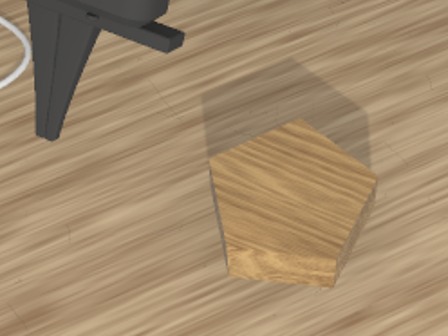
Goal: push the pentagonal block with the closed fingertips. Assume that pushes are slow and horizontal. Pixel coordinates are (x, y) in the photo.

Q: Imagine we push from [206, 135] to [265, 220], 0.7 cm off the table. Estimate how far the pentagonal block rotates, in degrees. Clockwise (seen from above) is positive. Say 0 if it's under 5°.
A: -20
